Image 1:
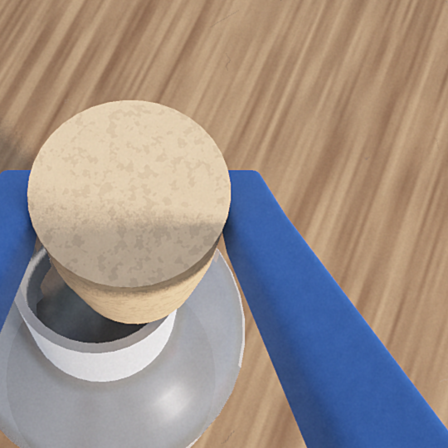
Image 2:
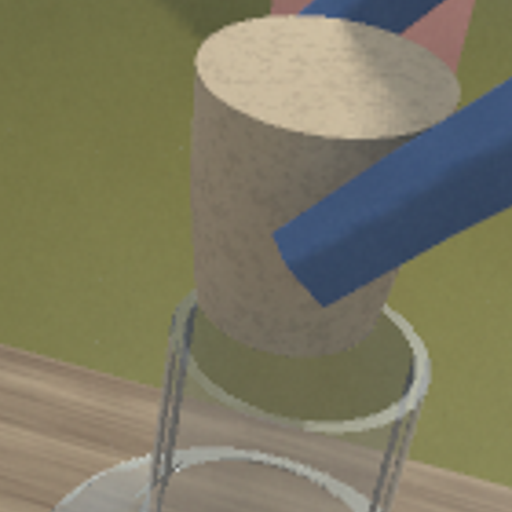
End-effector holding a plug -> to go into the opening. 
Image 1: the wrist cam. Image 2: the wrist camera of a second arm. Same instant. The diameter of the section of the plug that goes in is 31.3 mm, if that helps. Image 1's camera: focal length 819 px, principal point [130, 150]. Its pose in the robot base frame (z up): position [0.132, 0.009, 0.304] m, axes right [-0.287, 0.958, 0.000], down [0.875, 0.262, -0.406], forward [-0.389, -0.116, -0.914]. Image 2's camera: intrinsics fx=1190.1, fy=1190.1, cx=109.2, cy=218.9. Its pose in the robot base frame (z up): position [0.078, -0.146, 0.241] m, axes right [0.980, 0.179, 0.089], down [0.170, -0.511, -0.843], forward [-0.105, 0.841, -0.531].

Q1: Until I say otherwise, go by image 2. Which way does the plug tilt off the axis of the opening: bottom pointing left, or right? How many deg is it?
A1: right, 1°

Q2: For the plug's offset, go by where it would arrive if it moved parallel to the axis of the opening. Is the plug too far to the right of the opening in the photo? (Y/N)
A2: N

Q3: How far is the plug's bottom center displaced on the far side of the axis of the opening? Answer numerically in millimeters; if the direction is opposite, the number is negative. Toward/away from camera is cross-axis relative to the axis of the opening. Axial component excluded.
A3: 7

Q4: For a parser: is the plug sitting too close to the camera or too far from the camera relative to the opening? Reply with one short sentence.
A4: It is too far from the camera.

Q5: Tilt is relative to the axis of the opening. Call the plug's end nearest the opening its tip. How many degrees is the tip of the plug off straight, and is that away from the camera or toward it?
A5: 3°, away from the camera

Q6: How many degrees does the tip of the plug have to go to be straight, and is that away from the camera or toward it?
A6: 3°, toward the camera
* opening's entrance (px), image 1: [96, 264]
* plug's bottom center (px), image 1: [135, 259]
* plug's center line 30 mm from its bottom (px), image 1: [130, 203]
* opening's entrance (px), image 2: [299, 343]
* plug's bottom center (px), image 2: [286, 296]
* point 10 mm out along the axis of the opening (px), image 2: [312, 285]
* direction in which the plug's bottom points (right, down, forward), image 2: [-0.06, 0.82, 0.57]
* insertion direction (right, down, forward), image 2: [-0.09, 0.84, 0.53]
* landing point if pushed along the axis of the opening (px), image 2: [283, 309]
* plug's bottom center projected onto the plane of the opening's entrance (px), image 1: [135, 262]

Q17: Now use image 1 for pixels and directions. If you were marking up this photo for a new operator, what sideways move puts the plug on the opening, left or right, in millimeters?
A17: Left, 8 mm

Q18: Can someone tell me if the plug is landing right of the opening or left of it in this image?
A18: It's landing right of it.
